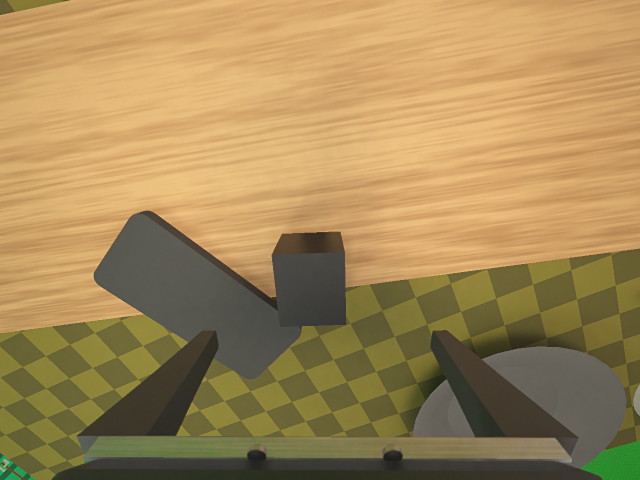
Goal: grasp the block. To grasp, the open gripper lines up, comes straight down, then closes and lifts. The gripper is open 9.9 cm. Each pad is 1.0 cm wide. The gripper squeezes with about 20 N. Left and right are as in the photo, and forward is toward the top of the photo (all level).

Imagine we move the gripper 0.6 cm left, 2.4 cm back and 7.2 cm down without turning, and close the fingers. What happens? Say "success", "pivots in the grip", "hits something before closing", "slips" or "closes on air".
success

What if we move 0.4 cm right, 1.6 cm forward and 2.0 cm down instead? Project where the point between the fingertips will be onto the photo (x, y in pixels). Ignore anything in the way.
[331, 285]

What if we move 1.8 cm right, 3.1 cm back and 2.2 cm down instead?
[354, 356]

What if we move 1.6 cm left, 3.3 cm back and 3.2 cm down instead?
[298, 346]
